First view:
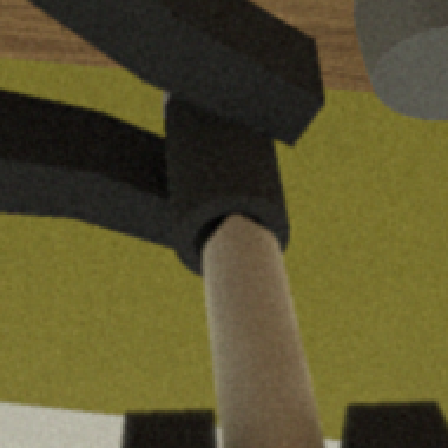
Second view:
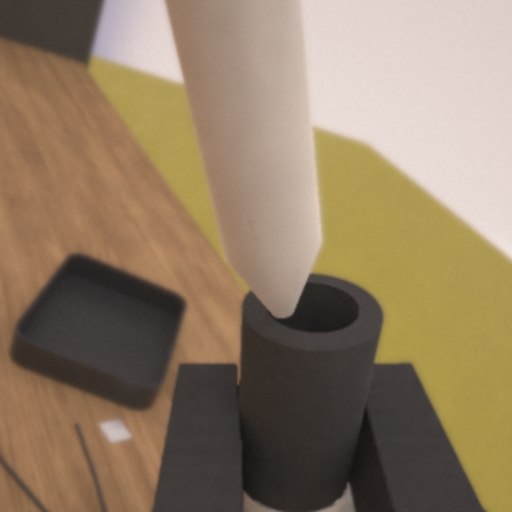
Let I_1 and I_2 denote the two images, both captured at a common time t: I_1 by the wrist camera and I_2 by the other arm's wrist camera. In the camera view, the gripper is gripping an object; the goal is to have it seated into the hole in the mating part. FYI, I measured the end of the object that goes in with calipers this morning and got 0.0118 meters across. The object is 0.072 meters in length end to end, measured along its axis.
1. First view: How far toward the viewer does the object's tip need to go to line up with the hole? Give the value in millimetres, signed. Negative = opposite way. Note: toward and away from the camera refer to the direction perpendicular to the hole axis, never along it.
-5
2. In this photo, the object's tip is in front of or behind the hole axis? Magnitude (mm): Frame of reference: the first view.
In front, 5 mm
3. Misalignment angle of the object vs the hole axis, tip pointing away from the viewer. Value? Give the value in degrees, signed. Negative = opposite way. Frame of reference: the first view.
13.7
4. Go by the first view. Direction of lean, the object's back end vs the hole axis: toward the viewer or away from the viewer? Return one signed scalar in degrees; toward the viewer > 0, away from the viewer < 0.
13.7
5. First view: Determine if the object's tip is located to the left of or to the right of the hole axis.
Right
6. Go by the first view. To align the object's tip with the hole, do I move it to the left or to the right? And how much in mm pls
Left, 1 mm
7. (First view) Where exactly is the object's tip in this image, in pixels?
[235, 222]
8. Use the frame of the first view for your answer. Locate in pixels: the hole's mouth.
[232, 241]
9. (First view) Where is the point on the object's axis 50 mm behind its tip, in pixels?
[271, 437]
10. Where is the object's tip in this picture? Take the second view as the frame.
[282, 310]
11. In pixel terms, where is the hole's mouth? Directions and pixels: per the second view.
[312, 306]
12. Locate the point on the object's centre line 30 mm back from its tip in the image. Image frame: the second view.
[245, 75]
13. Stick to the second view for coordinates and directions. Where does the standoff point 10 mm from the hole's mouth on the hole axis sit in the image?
[320, 238]
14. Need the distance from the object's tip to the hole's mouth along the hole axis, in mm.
0 mm
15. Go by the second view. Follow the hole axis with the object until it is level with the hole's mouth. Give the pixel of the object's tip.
[282, 313]
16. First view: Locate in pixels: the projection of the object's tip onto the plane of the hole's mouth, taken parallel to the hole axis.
[234, 220]
